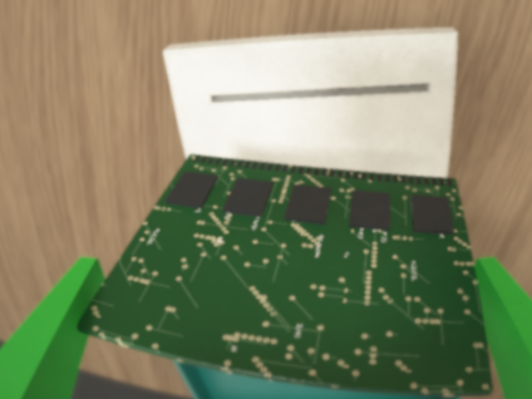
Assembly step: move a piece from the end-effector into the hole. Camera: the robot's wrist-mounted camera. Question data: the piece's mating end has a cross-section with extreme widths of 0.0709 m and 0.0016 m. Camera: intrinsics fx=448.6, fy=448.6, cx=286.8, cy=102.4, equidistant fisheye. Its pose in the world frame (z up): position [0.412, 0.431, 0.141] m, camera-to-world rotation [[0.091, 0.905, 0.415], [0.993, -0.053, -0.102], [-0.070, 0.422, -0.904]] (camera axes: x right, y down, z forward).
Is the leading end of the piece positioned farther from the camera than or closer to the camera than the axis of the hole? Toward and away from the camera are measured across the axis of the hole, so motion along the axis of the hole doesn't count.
Farther
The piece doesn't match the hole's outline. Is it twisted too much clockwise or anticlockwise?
clockwise
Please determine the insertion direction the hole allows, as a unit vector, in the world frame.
[0.00, 0.00, -1.00]
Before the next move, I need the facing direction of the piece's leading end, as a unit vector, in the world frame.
[0.00, 0.11, -0.99]
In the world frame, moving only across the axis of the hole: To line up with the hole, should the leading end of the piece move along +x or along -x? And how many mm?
-x, 5.4 mm
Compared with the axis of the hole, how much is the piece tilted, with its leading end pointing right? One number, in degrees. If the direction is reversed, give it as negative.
6.5
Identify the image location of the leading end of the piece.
(319, 169)
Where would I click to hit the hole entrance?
(319, 94)
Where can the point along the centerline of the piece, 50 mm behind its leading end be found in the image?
(282, 327)
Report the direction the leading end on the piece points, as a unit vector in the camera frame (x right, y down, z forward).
[0.18, -0.43, 0.89]
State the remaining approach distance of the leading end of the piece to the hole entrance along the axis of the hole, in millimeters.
35.8 mm
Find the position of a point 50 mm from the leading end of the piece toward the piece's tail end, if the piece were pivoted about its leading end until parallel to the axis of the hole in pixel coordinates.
(315, 328)
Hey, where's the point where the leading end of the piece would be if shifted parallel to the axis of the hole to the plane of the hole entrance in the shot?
(320, 109)
